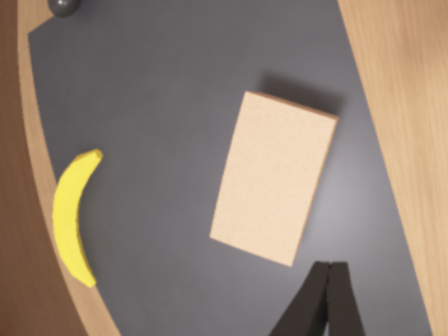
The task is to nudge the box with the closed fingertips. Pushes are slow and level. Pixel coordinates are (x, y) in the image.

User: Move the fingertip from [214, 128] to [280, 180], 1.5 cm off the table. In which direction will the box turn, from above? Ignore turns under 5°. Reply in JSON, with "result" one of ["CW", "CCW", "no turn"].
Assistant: {"result": "no turn"}
